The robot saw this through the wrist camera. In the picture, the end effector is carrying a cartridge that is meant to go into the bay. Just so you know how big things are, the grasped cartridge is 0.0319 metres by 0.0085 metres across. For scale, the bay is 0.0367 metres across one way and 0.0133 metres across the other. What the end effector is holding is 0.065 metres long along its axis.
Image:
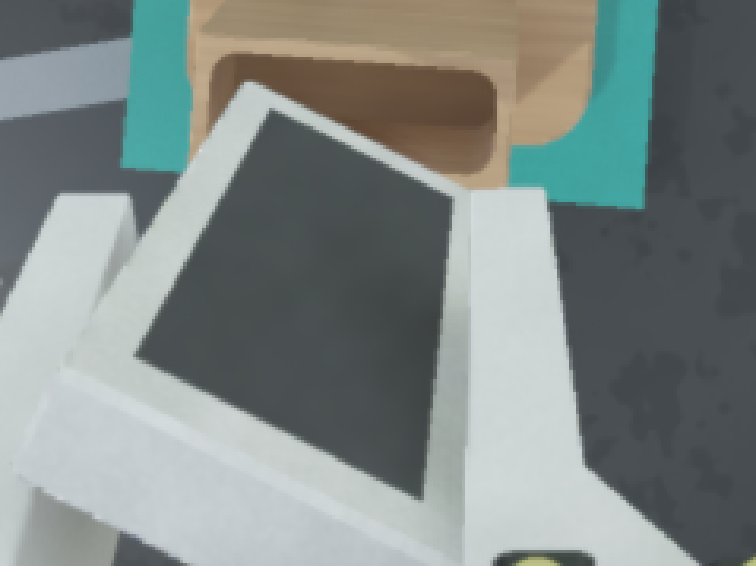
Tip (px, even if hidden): (351, 169)
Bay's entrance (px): (351, 113)
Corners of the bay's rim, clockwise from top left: (211, 49), (500, 72), (492, 177), (204, 154)
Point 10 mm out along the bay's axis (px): (341, 141)
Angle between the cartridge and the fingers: 26°
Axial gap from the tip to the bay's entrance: 12 mm
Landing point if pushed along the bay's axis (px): (362, 134)
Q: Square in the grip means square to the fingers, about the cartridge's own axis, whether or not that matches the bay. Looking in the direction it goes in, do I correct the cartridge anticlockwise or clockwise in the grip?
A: anticlockwise
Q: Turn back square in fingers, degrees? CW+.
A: -27°
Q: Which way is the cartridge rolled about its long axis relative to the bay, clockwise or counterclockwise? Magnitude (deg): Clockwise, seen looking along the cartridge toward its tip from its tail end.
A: Clockwise, 22°
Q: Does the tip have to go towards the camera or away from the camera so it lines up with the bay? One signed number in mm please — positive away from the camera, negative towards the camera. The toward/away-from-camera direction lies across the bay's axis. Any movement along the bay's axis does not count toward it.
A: -2
